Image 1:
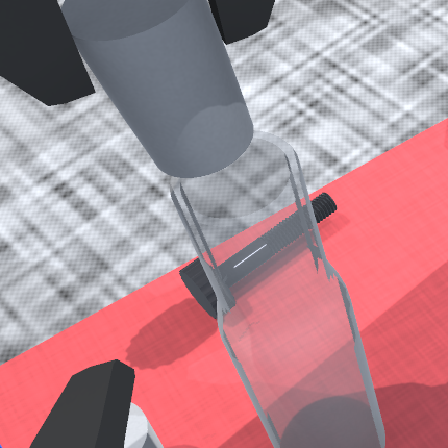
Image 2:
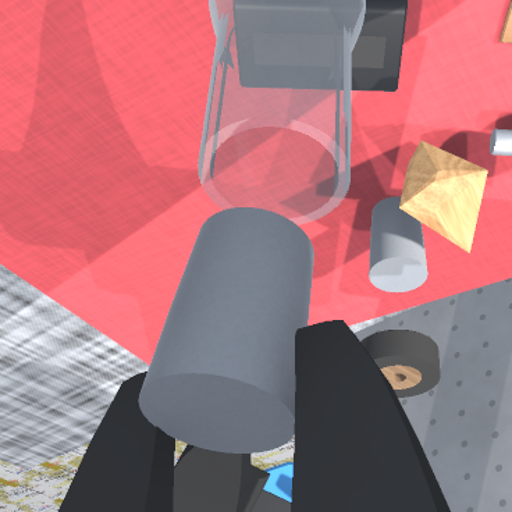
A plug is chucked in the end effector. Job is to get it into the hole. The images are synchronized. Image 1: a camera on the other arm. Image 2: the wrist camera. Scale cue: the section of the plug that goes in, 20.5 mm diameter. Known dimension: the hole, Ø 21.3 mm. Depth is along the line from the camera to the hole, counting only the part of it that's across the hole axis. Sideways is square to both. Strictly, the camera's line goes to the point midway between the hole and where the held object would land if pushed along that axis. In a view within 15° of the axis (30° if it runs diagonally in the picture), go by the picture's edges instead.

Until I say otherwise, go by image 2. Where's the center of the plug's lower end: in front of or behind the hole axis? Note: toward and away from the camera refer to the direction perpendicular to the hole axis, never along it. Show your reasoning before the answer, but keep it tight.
Image 2: leading end at (256,249), hole at (274,176)
Image 1: leading end at (203,140), hole at (235,176)
Let g be the gap along the axis, d the offset away from image 2's camera, and s the offset to the right in image 2
s ≈ -2.0 mm
In image 2 it looks 11.6 mm out along the axis: 0.72 g + 0.7 d + 0.01 s = 11.6
In image 1 it looks 7.7 mm out along the axis: 0.71 g - 0.65 d - 0.27 s = 7.7
Solving: g = 13.0 mm, d = 3.2 mm
Final answer: behind
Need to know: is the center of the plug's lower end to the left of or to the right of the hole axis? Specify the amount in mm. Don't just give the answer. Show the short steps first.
Leading end at (256,249), hole at (274,176)
Gap along the axis ≈ 13.0 mm
Pushed straight in, it lands at (261,188)
Its miss has a component of 12.0 px to the left
Scale that way ≈ 6.03 px/mm
Offset = 12.0 / 6.03 = 2.0 mm
Final answer: left, 2.0 mm
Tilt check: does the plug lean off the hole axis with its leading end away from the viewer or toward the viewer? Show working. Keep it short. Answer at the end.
If it were straight, the plug would be seen about 51° from end-on
It's seen about 50° from end-on
Its tail end leans 51 - 50 = 1° toward the viewer, so its leading end points away from the viewer
Final answer: away
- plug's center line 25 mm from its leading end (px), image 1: (144,26)
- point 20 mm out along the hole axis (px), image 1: (206,98)
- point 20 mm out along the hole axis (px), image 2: (267,272)
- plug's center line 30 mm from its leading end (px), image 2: (218,412)
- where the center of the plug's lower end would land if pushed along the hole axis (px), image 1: (222,189)
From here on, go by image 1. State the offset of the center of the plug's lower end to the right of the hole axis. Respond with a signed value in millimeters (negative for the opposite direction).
-3.1
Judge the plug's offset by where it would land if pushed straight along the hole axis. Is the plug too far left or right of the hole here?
left
